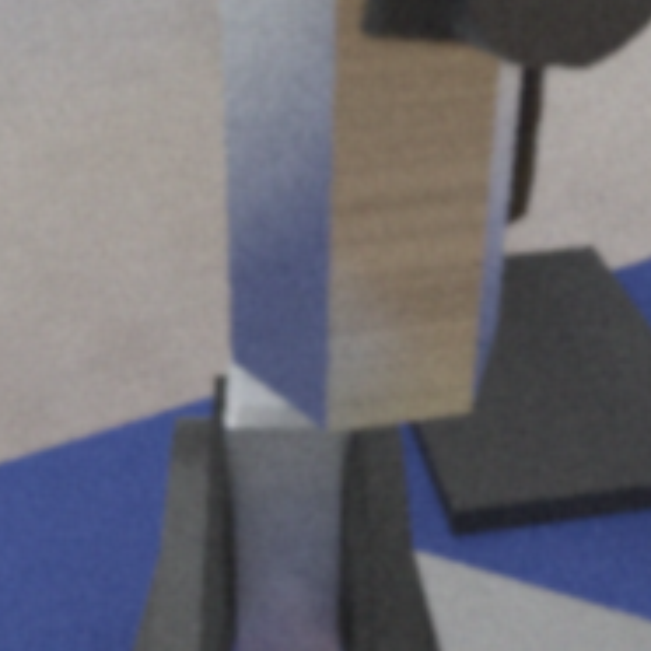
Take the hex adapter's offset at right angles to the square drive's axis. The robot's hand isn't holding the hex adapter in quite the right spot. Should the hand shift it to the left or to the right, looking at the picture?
It should shift it to the left.
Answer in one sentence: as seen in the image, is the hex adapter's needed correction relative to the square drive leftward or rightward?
Its needed correction is leftward.
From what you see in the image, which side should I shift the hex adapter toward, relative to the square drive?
The left
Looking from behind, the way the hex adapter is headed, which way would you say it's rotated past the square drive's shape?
Counterclockwise.
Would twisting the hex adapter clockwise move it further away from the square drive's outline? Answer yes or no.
No
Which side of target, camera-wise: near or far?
Near.
